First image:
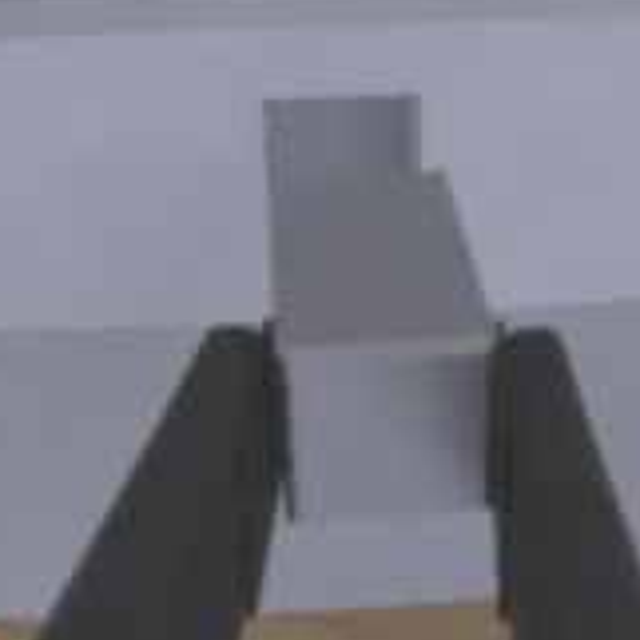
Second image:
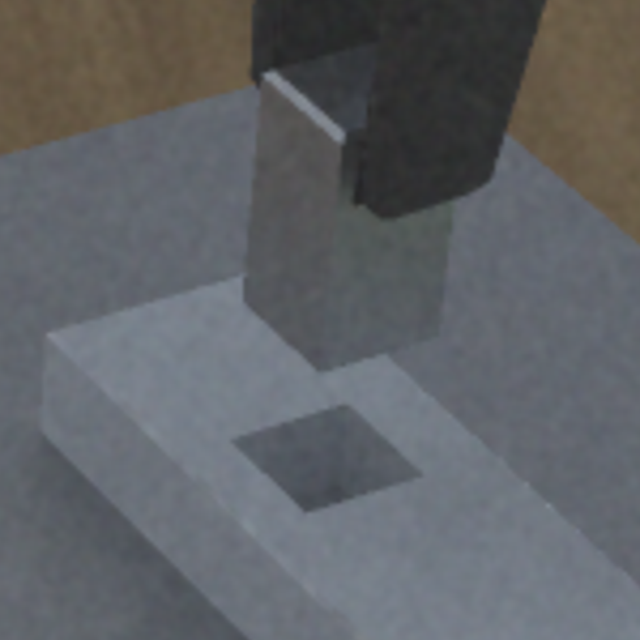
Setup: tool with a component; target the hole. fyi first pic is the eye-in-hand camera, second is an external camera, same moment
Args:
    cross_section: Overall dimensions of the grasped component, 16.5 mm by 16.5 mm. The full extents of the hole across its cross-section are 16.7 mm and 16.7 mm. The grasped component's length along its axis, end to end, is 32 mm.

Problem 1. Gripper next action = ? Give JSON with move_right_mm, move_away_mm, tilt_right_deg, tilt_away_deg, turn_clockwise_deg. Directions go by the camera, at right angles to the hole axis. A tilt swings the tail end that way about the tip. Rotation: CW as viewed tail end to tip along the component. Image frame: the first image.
{"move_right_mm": -0.1, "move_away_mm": 0.0, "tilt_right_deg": 0, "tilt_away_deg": 0, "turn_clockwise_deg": 0}

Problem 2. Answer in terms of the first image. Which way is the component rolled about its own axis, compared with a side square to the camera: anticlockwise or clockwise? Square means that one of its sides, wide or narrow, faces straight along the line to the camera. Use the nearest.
Clockwise
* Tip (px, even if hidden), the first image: (357, 248)
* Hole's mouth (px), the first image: (343, 169)
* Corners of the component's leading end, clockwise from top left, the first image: (277, 181), (433, 174), (433, 310), (283, 318)
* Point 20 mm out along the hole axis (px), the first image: (357, 254)
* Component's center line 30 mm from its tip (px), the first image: (386, 422)
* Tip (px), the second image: (339, 325)
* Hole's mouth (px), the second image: (326, 457)
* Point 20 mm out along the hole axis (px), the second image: (341, 317)
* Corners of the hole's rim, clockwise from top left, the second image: (229, 439), (347, 403), (425, 475), (305, 513)
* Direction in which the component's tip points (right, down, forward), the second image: [-0.03, 0.78, 0.62]
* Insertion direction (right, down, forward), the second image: [-0.03, 0.78, 0.63]
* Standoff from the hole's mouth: 1.88 cm
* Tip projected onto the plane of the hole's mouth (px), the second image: (326, 457)
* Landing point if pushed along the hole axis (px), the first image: (344, 168)
